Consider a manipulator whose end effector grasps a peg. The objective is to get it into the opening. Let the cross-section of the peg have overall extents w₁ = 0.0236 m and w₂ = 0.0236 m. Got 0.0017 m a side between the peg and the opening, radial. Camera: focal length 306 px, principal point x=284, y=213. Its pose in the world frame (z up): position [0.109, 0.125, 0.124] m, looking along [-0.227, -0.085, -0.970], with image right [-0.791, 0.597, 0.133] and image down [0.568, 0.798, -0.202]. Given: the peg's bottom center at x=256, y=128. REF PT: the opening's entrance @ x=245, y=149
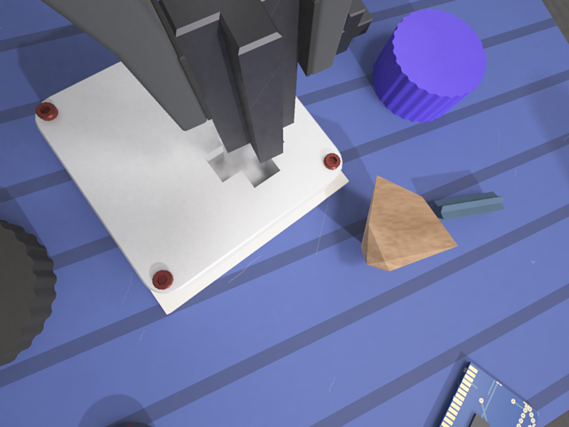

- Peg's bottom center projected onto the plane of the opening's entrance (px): x=255, y=141

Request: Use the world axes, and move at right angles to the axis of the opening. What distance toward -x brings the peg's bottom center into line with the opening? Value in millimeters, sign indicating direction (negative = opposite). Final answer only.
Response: -5
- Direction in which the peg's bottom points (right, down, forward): [0.00, 0.21, 0.98]

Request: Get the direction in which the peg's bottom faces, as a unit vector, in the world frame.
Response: [-0.10, 0.09, -0.99]

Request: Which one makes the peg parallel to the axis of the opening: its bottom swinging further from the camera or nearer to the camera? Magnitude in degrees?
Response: 0 deg

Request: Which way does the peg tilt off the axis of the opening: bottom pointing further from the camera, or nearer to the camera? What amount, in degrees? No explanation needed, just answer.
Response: 0 deg

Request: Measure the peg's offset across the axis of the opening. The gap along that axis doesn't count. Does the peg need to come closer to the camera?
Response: Yes.

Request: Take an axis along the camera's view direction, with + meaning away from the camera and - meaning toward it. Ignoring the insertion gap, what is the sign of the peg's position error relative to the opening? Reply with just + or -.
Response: +

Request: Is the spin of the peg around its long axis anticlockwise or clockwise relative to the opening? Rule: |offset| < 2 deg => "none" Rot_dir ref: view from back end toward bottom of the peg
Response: Clockwise

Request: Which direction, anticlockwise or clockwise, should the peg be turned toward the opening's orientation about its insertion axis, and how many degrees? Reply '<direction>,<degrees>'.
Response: anticlockwise,11
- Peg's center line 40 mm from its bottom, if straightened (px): x=264, y=33
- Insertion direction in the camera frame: [-0.13, 0.20, 0.97]

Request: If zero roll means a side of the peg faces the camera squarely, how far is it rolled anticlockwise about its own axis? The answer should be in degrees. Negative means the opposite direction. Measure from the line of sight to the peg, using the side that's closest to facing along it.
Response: +16

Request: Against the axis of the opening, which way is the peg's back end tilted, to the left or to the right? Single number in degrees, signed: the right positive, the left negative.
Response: -8

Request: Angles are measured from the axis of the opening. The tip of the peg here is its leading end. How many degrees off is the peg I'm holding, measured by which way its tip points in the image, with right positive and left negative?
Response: 8°
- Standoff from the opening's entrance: 10 mm

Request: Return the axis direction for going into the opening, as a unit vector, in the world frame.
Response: [0.00, 0.00, -1.00]
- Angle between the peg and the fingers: 0 deg
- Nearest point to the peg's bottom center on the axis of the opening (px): x=245, y=136

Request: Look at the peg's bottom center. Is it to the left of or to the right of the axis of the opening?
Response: Right

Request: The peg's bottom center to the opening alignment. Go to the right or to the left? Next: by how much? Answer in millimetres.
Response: Left, 3 mm
